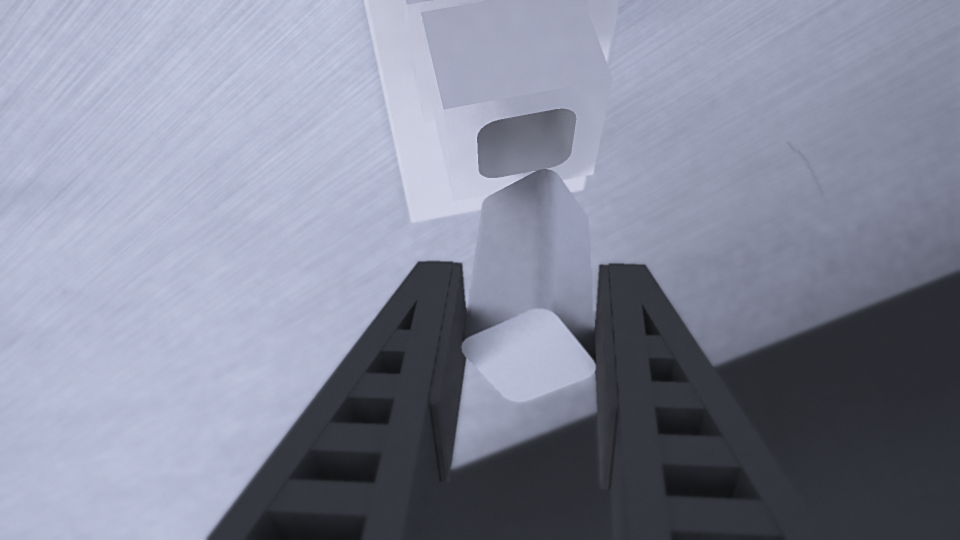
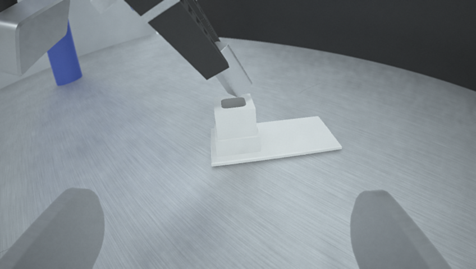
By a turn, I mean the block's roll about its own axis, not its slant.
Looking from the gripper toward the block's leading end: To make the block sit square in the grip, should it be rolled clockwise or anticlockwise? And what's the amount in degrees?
32° clockwise
